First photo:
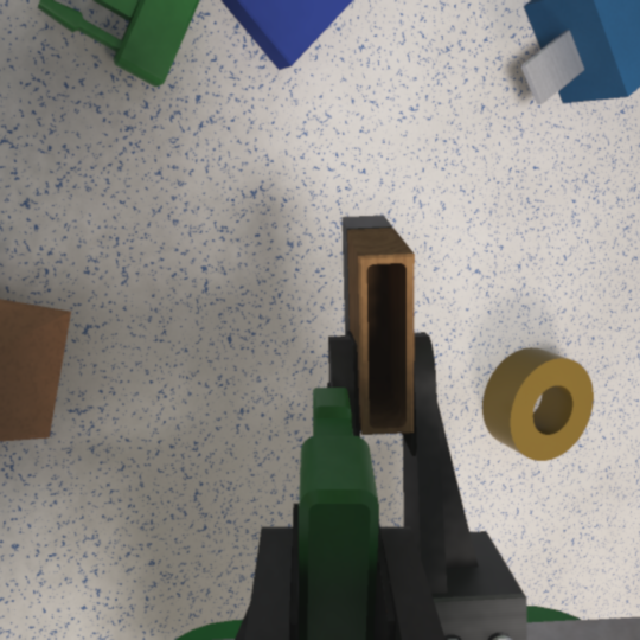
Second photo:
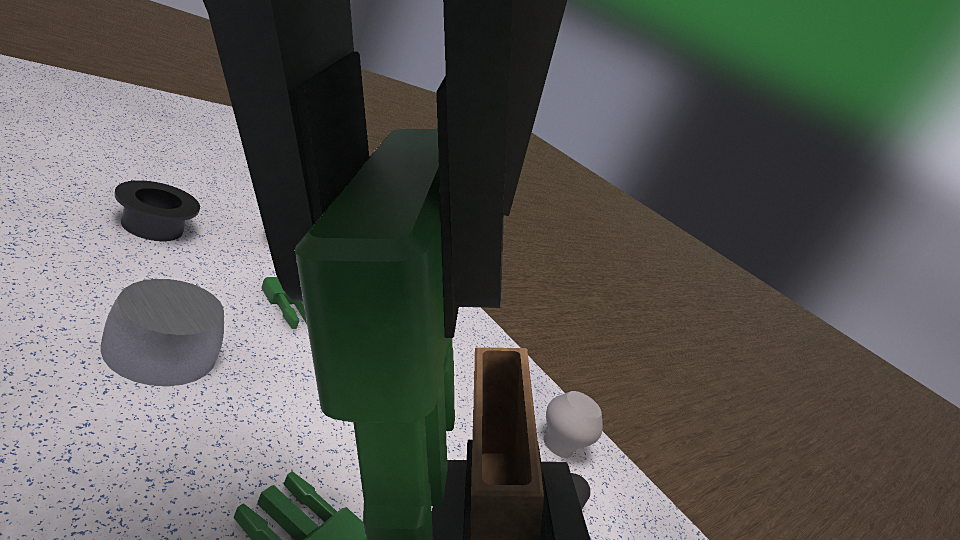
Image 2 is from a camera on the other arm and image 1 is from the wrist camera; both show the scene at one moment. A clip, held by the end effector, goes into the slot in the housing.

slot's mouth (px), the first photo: [387, 349]
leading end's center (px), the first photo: [329, 457]
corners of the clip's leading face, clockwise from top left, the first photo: [313, 387], [347, 387], [344, 522], [311, 522]
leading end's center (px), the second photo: [421, 489]
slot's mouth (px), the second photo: [503, 407]
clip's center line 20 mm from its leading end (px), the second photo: [410, 333]
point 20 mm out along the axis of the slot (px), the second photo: [509, 277]
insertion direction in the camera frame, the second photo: [-0.02, 0.89, 0.46]
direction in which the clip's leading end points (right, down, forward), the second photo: [0.00, 0.89, 0.45]
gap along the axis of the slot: 2.6 mm
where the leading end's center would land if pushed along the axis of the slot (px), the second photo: [422, 506]
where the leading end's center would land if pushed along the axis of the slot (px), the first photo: [328, 449]
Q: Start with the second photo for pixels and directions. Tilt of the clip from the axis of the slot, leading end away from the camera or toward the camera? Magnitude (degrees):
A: 1° toward
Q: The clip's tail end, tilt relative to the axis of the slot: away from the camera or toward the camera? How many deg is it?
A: 1° away
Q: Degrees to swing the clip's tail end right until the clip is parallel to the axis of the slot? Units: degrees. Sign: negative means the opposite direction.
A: 1
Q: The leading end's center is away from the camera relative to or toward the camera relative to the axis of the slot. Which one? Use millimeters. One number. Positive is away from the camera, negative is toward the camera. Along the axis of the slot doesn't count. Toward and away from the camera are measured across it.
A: -16.3
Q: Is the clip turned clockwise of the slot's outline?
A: Yes.
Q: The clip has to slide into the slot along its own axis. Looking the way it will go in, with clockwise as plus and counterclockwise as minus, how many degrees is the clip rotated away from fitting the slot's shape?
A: +3°
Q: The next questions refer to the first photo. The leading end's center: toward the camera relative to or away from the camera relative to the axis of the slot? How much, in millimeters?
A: 14.7 mm away
